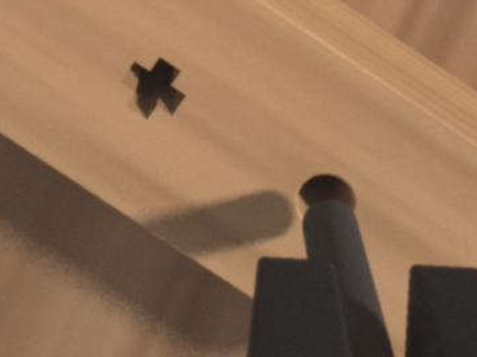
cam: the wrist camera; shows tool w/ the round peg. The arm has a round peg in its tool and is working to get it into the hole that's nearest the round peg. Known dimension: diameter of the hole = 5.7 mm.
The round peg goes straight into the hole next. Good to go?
Yes. It's lined up and straight, so guide it straight in.

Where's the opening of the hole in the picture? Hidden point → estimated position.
[324, 201]

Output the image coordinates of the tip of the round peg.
[329, 225]

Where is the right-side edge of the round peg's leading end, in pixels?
[357, 220]

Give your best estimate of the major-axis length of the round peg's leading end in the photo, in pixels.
56 px

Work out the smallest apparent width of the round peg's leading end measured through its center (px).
52 px

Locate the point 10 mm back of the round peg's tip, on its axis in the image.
[342, 282]

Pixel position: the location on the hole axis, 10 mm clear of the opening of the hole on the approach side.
[335, 254]

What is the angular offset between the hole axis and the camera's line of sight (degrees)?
28°

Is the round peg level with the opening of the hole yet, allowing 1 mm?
no

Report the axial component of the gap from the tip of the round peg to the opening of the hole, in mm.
5 mm

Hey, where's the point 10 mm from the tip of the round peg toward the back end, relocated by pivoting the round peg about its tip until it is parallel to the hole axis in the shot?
[341, 283]

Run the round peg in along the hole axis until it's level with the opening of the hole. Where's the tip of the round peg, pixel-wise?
[324, 201]
